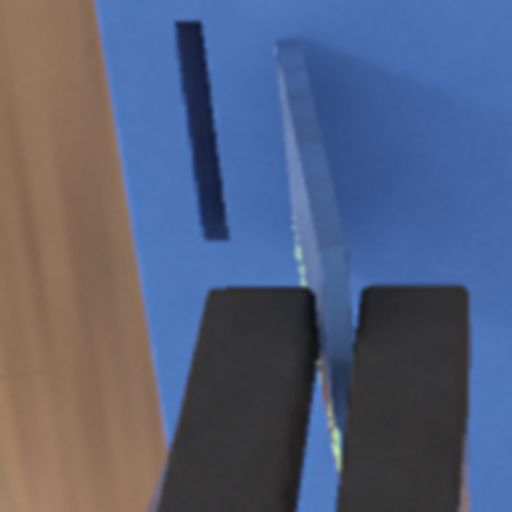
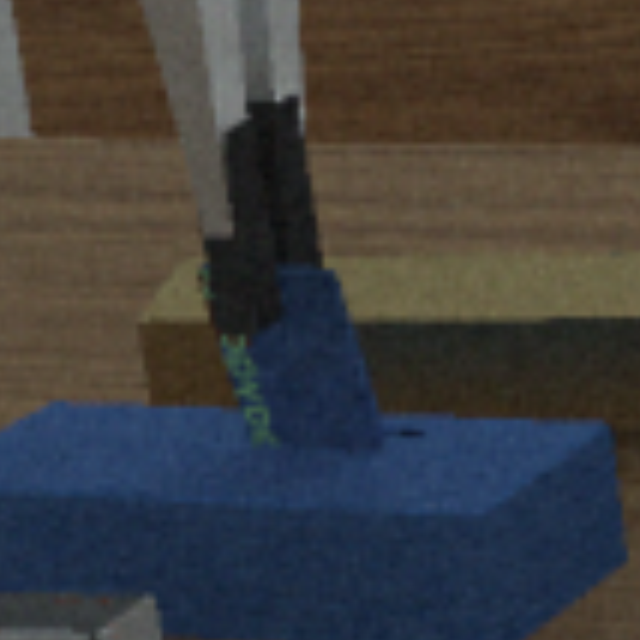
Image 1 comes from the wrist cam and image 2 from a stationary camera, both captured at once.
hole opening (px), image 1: (202, 136)
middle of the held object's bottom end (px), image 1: (297, 150)
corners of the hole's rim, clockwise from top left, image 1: (173, 21), (201, 22), (229, 242), (204, 242)
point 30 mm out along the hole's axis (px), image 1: (130, 350)
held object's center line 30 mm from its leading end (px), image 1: (340, 357)
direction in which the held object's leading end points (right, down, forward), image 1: [-0.21, -0.53, 0.82]
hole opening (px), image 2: (356, 430)
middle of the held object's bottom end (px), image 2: (320, 445)
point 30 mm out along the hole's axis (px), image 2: (329, 246)
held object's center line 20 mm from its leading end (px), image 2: (285, 336)
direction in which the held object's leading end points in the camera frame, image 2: [0.21, 0.88, 0.43]
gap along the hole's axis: 0 mm
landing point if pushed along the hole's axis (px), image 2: (320, 448)
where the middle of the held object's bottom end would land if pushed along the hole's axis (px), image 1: (298, 147)
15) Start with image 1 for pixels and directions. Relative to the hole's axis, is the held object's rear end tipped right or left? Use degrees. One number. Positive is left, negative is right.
-14
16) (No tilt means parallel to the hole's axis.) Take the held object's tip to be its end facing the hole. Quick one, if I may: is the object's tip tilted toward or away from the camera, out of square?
Away
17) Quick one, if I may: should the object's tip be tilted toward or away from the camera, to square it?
Toward
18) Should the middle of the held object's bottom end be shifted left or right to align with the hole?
left
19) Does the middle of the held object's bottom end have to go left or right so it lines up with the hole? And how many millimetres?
left, 9 mm
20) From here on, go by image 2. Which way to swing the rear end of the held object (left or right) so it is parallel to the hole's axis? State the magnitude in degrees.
right, 8 degrees
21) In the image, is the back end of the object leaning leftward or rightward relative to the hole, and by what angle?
Leftward, 8°
